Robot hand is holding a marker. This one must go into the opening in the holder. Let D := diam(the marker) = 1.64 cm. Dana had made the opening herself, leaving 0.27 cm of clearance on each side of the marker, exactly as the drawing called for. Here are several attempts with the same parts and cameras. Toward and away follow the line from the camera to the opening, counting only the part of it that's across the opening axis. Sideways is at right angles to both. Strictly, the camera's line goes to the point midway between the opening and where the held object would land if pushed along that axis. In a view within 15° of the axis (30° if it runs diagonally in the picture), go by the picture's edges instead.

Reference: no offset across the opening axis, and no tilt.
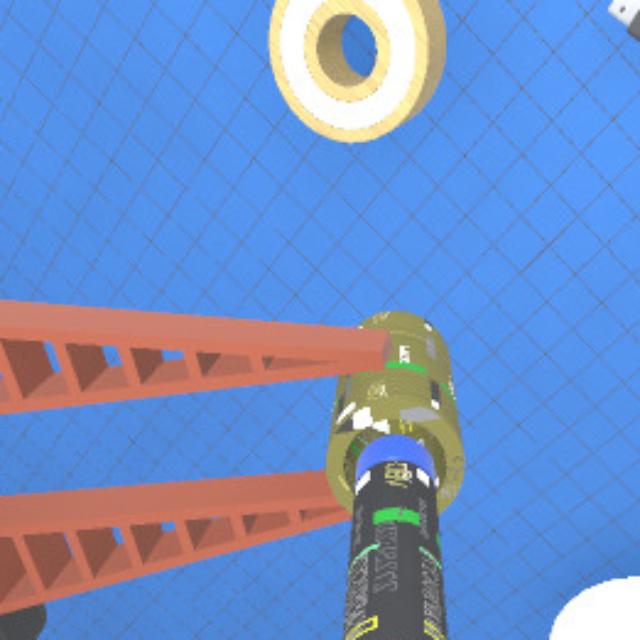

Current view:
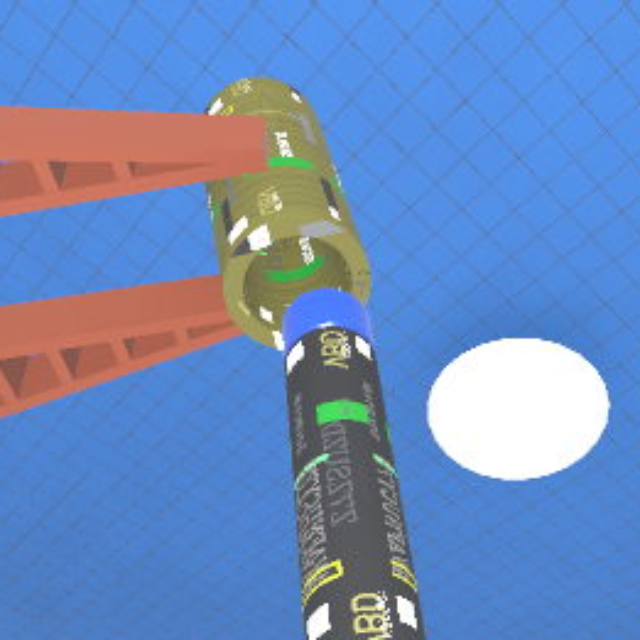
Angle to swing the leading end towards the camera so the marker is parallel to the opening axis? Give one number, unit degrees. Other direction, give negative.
1
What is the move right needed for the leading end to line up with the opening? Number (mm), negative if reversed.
-3
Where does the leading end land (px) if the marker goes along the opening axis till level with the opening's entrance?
[313, 278]

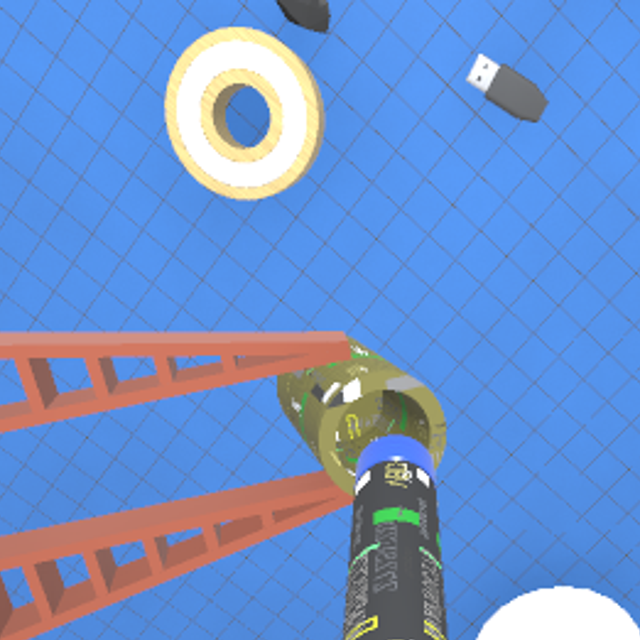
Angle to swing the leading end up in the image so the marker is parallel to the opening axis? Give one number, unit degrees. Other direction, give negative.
-10
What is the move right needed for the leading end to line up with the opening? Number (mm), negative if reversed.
1
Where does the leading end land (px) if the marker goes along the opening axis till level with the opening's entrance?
[379, 452]

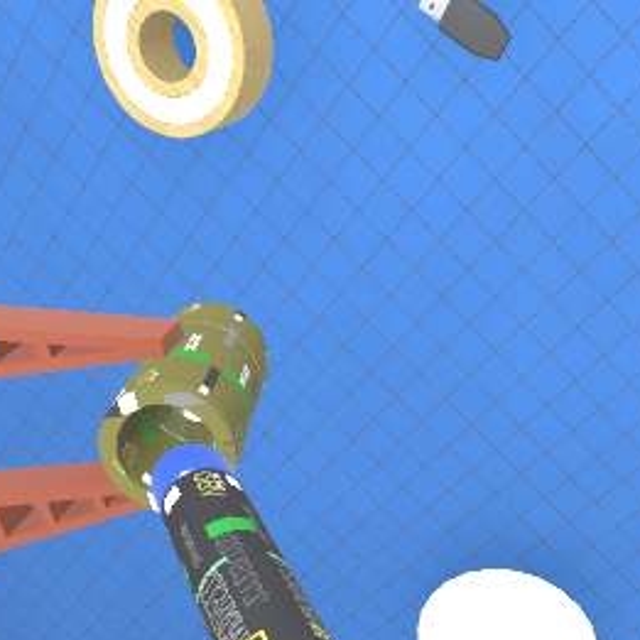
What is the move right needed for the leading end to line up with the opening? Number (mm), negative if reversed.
-7
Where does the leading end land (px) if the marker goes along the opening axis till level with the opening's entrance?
[202, 452]

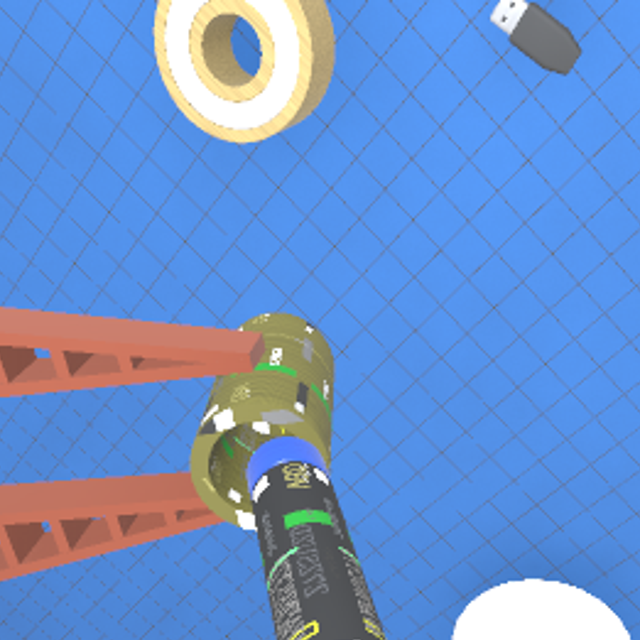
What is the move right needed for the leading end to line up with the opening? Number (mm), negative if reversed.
-5
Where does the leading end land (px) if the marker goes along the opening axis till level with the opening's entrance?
[286, 464]

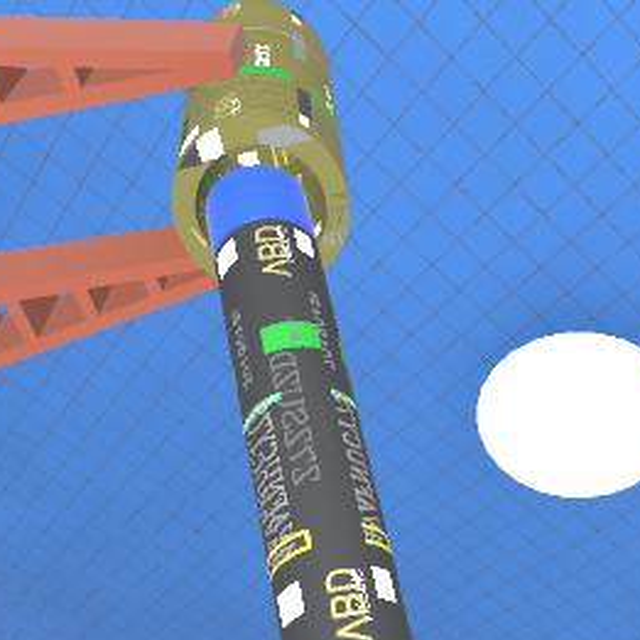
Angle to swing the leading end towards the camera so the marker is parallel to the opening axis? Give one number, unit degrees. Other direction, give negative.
-16
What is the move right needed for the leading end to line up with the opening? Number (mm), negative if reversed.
1
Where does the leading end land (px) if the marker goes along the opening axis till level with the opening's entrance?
[255, 197]

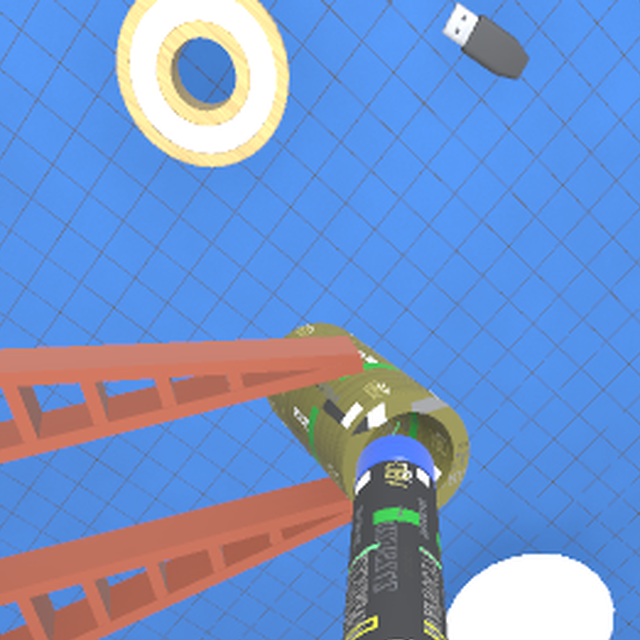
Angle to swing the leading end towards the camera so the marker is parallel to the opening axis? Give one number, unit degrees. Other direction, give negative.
13
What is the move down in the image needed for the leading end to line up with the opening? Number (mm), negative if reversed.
-3
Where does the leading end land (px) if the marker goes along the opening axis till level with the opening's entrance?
[390, 464]

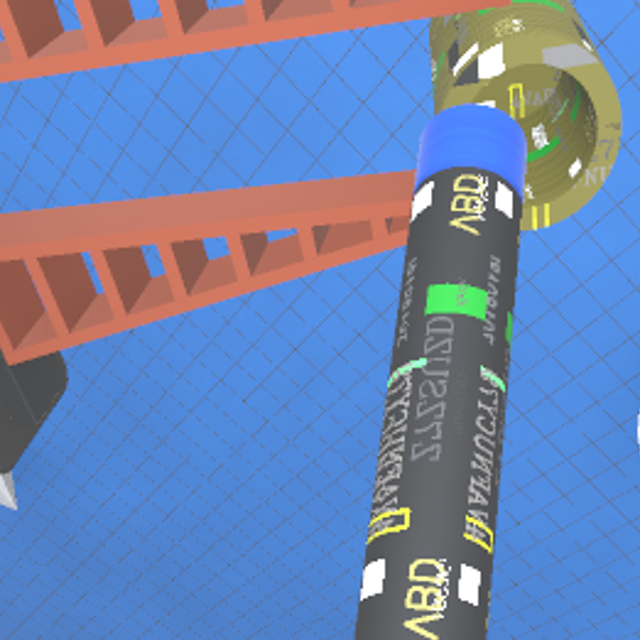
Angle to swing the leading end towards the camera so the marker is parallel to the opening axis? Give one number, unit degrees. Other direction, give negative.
-23
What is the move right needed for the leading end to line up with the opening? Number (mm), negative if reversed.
8
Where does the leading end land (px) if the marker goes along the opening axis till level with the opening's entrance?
[471, 129]
